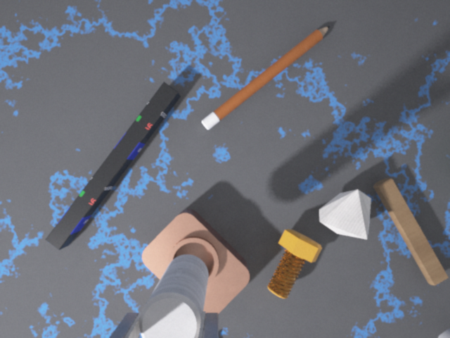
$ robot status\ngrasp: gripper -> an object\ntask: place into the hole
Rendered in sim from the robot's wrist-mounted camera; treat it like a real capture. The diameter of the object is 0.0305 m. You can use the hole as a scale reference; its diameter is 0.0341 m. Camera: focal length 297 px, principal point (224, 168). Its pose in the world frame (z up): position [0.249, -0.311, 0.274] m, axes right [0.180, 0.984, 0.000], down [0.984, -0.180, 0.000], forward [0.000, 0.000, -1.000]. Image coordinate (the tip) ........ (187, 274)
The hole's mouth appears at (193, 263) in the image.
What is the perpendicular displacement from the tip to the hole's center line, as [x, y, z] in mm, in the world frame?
[1.3, 0.9, 0.0]

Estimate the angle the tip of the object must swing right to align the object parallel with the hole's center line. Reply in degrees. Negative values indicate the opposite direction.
0

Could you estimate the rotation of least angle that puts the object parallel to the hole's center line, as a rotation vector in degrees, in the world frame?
[0, 0, 0]

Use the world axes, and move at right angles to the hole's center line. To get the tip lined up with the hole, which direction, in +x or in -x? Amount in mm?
+x, 1 mm

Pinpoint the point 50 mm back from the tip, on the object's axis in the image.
(175, 307)

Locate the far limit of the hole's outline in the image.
(186, 282)

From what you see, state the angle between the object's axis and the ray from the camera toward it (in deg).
21 degrees

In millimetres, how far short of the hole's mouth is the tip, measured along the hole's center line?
30 mm

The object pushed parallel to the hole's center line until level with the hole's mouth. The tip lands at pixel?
(192, 261)

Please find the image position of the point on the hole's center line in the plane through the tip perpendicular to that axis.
(188, 276)

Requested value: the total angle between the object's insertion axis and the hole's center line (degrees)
0 degrees
